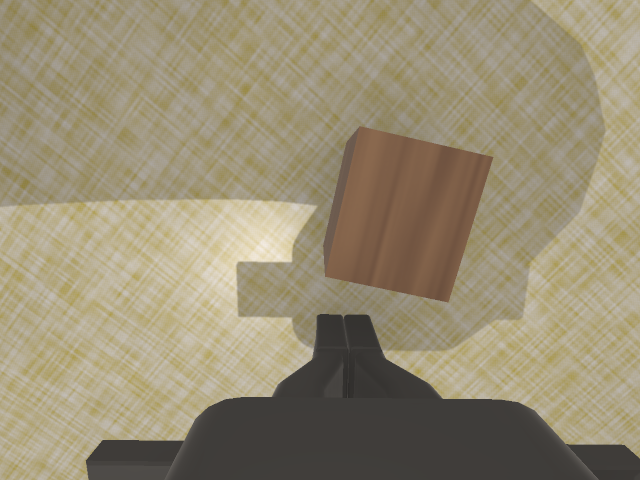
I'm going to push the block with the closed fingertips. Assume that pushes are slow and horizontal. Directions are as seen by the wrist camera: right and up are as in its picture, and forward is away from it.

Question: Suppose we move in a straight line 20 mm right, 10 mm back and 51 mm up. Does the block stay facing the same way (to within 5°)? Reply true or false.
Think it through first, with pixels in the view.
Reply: The push goes from (342, 341) to (398, 207).
In the view, it goes mostly up.
The center of mass is at (389, 210). Projected to the push's height, it's at (383, 207).
The push's line passes right of the center of mass.
Pushing up, right of the center of mass, turns it counterclockwise.
Answer: false
